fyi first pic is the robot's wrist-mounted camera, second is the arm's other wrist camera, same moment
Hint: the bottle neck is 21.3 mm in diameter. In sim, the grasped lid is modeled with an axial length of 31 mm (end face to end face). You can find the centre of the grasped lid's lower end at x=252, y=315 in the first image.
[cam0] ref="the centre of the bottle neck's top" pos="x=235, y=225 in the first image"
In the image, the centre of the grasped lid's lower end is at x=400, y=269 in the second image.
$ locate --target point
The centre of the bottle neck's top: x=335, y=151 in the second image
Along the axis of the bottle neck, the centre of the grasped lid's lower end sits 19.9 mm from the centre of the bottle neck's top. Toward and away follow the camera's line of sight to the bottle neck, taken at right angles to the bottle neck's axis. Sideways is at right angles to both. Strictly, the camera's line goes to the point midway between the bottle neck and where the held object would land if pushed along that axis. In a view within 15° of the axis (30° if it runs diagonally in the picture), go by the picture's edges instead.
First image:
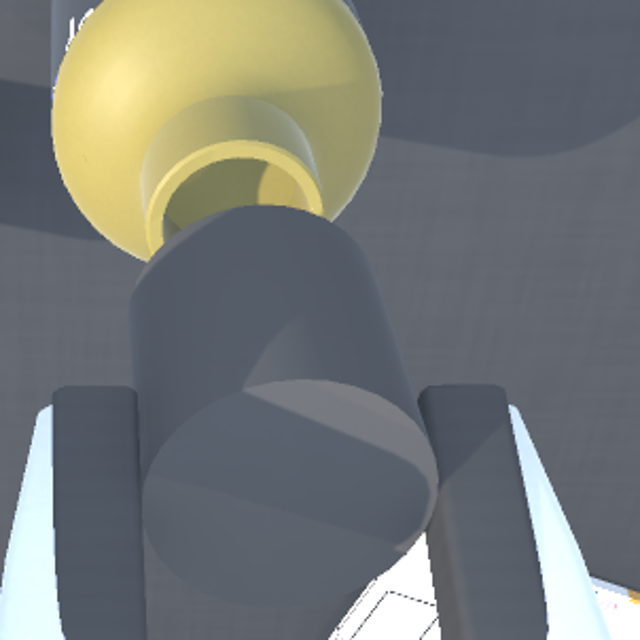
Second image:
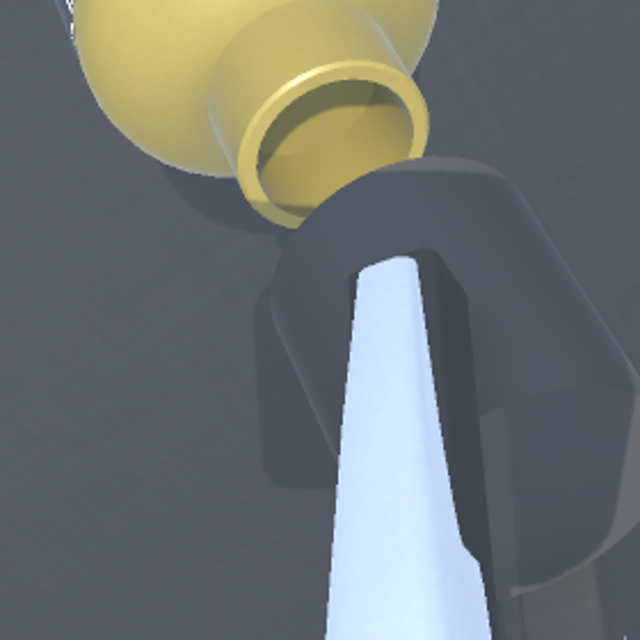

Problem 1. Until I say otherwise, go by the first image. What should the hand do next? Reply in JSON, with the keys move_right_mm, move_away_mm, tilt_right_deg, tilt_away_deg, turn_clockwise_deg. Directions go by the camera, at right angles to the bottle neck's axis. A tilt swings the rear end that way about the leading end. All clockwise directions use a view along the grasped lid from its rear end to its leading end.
{"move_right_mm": 0.1, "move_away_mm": 0.2, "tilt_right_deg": 0, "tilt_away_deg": 0, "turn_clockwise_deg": 0}
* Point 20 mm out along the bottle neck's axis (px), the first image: x=253, y=317
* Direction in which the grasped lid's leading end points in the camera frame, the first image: [0.00, -0.64, 0.77]
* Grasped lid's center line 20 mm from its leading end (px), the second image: x=477, y=410
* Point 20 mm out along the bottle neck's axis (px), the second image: x=400, y=271
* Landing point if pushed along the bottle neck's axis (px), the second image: x=336, y=149
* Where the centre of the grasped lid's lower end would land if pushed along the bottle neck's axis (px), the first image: x=234, y=224
